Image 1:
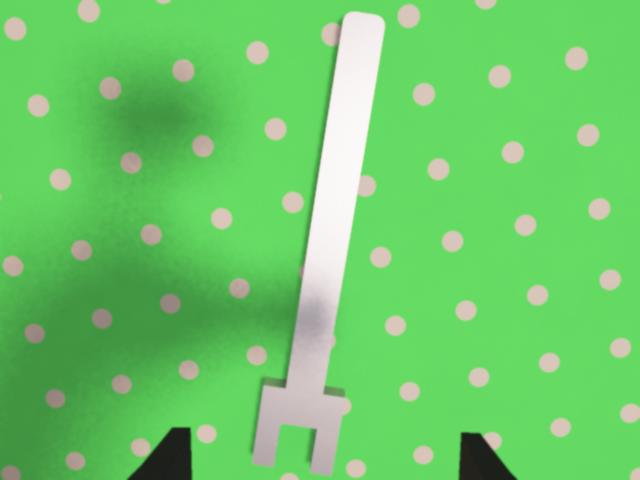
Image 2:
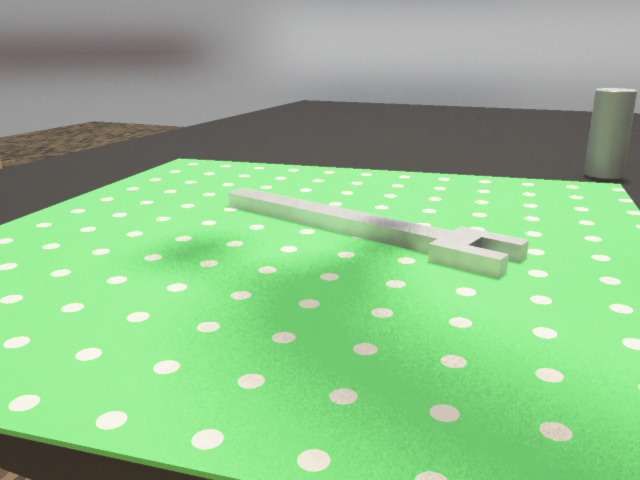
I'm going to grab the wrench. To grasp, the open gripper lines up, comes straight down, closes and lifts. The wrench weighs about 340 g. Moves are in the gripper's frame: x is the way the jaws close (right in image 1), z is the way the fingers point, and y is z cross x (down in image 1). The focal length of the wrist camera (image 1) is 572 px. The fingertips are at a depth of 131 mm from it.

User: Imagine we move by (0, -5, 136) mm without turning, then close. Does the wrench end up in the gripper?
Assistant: Yes

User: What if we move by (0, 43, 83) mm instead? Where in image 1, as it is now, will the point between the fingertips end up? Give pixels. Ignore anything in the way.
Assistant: (325, 458)

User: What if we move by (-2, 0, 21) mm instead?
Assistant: (316, 432)

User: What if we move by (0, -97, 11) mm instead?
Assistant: (330, 47)

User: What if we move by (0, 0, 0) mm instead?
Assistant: (324, 478)
